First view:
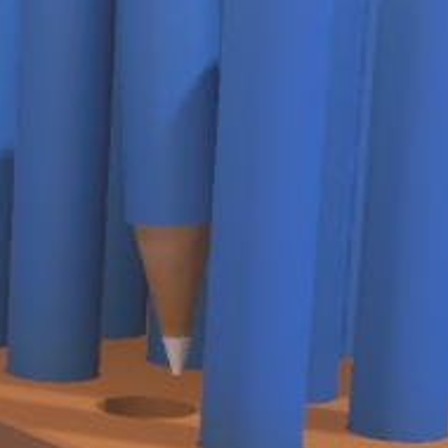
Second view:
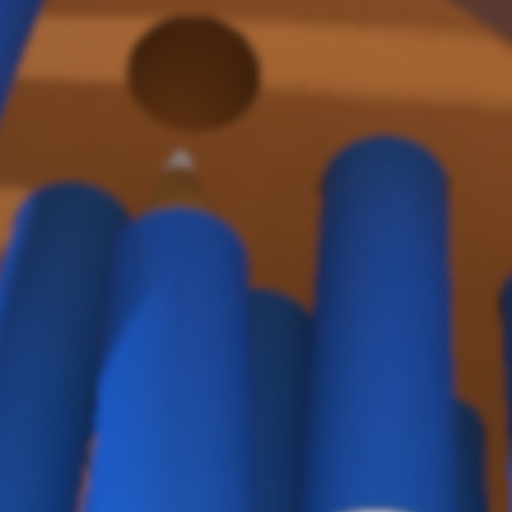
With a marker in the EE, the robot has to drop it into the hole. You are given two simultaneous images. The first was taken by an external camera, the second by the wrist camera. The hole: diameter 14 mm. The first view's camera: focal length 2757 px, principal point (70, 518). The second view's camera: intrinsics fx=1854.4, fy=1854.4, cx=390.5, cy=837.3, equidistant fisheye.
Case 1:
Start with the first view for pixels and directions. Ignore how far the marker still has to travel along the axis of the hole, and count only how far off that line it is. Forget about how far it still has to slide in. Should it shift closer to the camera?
Yes
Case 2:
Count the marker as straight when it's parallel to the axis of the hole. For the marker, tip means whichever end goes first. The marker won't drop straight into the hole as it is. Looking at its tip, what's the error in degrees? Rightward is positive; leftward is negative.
+4.5°
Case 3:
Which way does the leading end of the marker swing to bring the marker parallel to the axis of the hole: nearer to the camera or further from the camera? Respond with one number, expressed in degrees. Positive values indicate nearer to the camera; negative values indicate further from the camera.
-2.1
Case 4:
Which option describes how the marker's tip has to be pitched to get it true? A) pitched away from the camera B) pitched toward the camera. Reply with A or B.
A
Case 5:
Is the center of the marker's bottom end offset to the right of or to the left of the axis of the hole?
right
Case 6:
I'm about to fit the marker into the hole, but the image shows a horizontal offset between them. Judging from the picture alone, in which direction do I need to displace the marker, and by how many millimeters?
Left, 4.1 mm.
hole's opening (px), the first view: (146, 407)
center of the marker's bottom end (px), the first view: (177, 373)
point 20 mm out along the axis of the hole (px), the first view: (154, 263)
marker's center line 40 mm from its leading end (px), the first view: (170, 84)
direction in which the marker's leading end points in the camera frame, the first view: [0.03, 0.98, 0.22]
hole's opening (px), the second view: (193, 74)
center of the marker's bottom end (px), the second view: (180, 156)
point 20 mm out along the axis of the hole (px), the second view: (173, 169)
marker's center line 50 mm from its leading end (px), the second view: (174, 454)
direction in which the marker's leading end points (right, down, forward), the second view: [-0.08, -0.78, 0.63]
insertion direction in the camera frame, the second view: [0.01, -0.77, 0.63]
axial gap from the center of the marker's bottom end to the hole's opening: 3.5 mm
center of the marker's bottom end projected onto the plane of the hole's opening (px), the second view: (183, 140)
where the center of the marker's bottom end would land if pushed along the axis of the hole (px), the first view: (176, 398)
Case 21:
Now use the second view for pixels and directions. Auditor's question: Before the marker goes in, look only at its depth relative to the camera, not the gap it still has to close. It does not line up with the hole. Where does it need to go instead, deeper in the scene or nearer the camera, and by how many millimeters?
Nearer the camera, 8.1 mm
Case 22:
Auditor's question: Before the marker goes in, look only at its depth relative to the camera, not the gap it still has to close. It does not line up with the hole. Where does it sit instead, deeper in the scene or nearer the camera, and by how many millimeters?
Deeper in the scene, 8.1 mm
